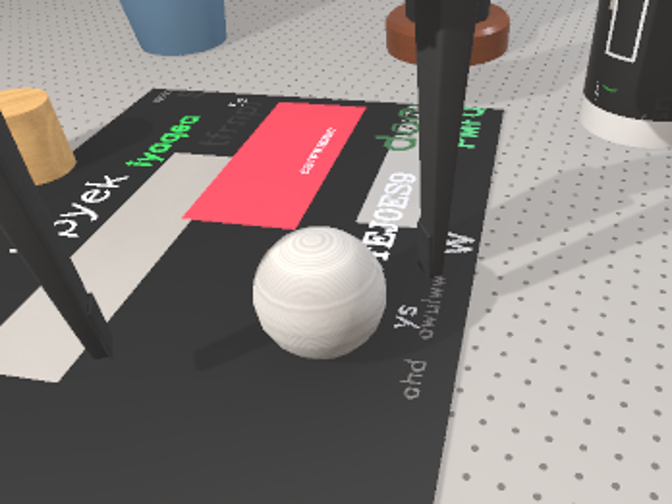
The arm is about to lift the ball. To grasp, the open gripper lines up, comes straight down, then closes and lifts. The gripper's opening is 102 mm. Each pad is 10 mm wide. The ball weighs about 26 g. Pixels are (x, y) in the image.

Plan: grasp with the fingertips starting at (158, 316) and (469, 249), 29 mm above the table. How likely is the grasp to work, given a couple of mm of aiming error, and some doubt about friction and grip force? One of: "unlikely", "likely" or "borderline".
borderline
